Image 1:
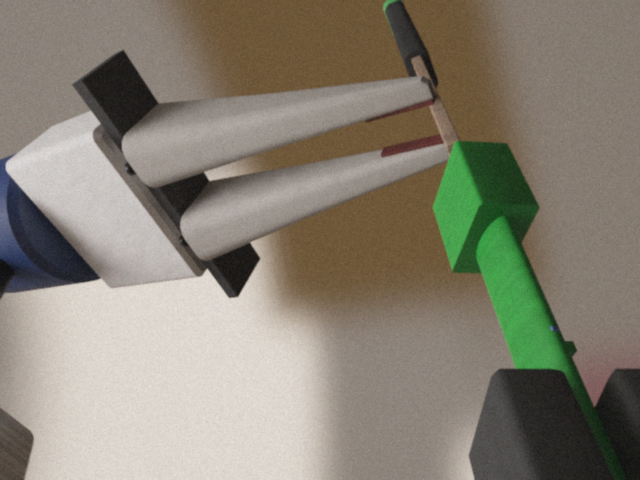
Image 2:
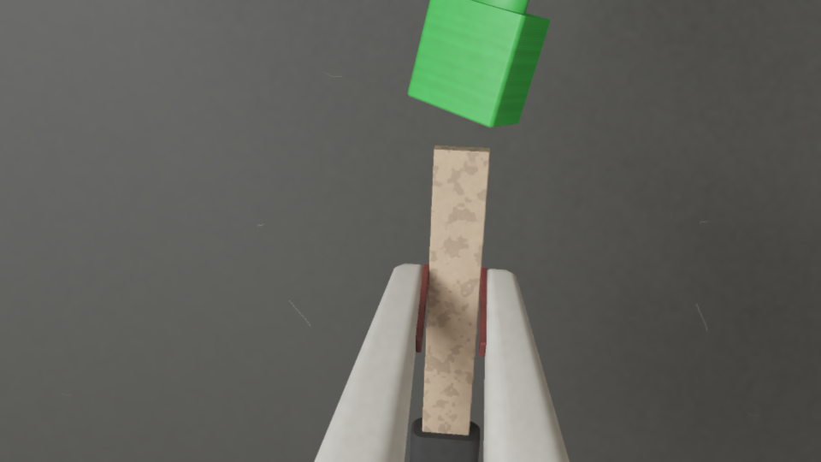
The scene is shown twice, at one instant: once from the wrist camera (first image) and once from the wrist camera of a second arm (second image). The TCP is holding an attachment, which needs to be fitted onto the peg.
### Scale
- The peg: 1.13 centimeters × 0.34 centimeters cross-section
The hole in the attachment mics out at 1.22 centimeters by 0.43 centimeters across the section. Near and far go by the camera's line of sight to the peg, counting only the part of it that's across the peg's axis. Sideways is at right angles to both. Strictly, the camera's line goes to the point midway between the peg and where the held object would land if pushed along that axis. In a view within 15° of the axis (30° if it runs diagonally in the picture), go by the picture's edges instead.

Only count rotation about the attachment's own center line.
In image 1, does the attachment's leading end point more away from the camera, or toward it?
Away
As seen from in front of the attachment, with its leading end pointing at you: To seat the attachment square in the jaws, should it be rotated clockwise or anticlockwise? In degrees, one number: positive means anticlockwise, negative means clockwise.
-5
